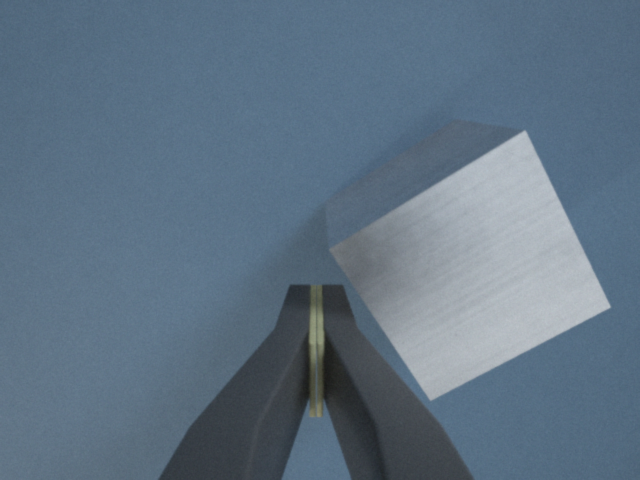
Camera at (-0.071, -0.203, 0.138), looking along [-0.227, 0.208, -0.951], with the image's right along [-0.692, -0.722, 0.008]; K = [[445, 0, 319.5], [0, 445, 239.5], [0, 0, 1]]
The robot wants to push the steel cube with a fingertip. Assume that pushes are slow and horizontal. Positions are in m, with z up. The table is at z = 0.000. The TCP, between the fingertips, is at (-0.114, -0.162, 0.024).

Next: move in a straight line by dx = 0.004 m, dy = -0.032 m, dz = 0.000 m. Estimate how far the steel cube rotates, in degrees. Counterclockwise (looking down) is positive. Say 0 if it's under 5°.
-33

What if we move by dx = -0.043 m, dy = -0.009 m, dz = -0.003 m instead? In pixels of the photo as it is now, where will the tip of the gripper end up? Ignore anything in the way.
(434, 384)

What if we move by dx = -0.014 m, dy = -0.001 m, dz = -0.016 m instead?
(348, 318)
